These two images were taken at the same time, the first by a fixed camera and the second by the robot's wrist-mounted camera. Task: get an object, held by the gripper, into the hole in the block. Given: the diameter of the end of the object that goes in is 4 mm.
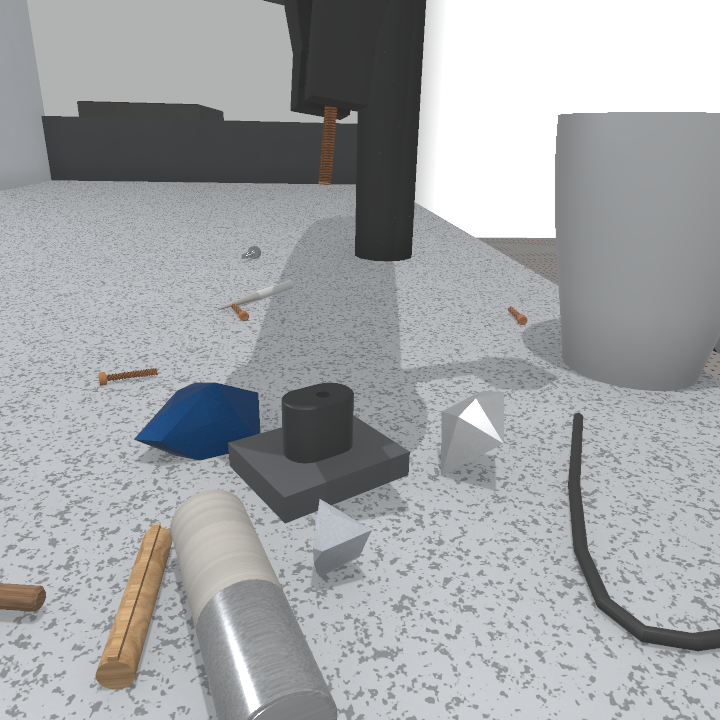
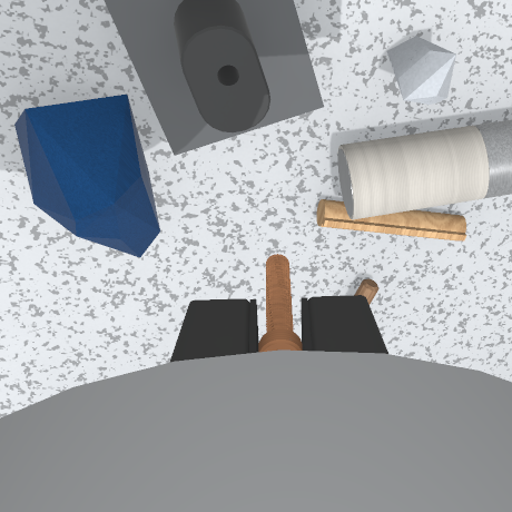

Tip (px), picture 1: (324, 184)
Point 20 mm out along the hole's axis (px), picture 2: (240, 119)
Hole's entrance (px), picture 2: (228, 75)
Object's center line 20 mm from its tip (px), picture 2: (280, 333)
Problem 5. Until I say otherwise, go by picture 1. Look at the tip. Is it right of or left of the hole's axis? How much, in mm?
Right, 0.5 mm
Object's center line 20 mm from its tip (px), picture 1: (330, 114)
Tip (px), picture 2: (277, 263)
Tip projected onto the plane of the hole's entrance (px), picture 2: (227, 72)
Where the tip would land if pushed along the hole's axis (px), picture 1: (324, 393)
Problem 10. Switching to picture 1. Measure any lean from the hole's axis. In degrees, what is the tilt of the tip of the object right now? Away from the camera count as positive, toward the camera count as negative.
-10°
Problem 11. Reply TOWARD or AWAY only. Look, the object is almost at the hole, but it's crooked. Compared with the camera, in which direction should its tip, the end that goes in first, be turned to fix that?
AWAY
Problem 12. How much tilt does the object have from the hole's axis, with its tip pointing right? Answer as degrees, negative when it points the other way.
-5
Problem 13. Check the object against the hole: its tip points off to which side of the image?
Left
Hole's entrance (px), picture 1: (323, 394)
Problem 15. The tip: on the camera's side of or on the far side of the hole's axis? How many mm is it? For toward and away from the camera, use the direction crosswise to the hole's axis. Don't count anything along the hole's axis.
Far side, 0.4 mm
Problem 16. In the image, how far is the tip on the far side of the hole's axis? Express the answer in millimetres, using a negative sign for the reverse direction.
0.4
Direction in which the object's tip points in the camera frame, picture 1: [-0.10, 0.98, 0.19]
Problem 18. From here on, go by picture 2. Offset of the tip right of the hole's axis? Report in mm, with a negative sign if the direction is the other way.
-0.1
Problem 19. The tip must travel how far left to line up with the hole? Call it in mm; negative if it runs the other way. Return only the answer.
-0.1
